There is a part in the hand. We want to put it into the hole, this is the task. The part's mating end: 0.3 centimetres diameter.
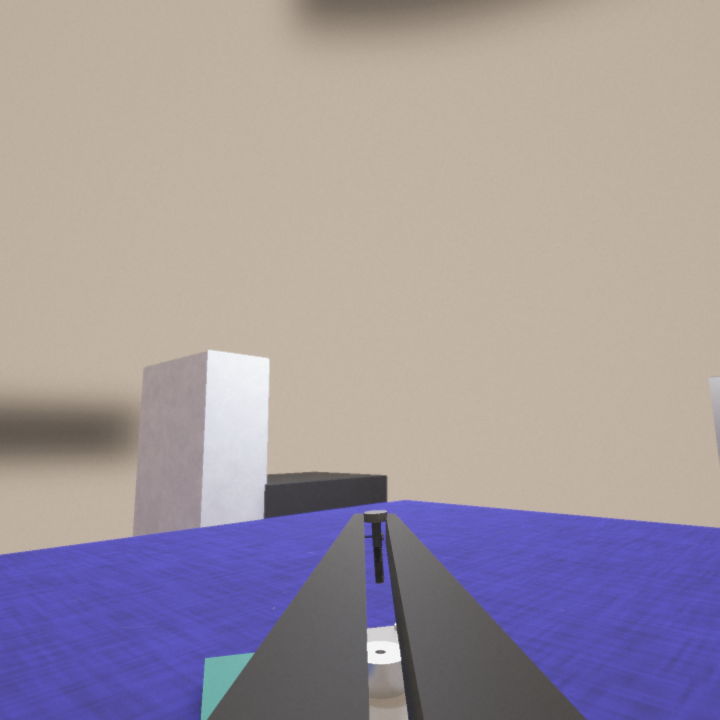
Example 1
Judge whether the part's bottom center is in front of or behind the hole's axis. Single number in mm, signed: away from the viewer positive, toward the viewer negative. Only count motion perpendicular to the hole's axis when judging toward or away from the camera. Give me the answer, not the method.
-3.6
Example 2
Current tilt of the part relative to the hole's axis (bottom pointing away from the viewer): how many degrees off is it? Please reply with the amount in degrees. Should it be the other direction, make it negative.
0
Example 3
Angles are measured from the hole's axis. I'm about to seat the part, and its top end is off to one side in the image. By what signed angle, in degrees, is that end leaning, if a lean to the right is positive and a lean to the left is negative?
-3°
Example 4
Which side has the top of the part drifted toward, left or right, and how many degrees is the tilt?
Left, 3°
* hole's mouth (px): (380, 651)
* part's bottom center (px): (379, 582)
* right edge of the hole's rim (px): (386, 652)
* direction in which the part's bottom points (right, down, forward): [0.06, 0.98, -0.16]
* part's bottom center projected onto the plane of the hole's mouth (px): (380, 657)
